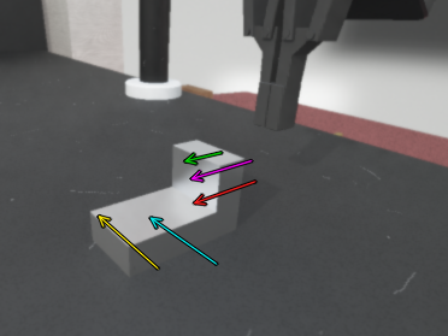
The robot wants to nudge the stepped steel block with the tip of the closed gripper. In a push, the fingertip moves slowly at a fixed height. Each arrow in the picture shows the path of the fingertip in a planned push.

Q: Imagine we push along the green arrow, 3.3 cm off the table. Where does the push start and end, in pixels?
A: From [221, 152] to [185, 161]

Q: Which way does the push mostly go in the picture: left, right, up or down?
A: left

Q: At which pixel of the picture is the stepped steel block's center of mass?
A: [178, 207]

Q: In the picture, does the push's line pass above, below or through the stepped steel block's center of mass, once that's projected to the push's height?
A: Above it

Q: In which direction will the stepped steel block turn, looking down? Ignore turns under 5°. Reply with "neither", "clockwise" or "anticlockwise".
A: anticlockwise
